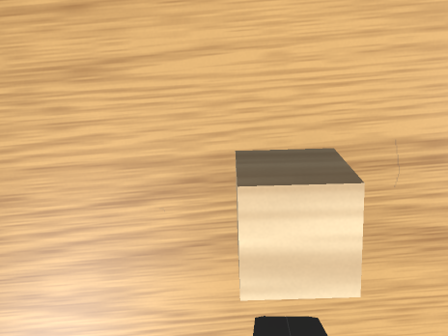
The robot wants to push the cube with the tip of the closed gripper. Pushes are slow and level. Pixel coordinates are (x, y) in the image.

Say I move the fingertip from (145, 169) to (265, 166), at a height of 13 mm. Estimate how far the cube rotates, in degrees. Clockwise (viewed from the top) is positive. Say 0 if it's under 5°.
35

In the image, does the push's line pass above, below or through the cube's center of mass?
Above it

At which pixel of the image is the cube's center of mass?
(291, 216)
